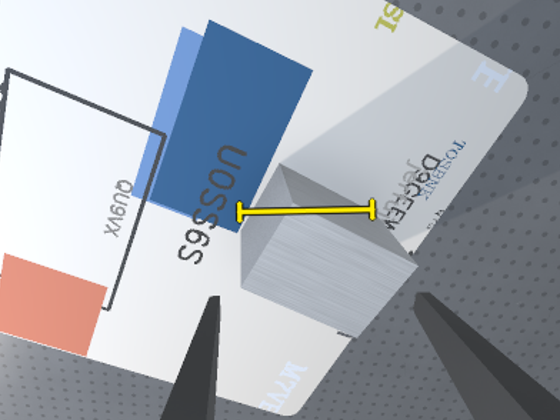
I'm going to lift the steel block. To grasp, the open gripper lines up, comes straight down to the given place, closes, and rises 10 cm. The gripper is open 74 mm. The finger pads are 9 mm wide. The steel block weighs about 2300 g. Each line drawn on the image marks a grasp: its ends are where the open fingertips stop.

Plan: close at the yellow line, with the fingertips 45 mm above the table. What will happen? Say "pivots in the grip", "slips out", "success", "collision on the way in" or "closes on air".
slips out
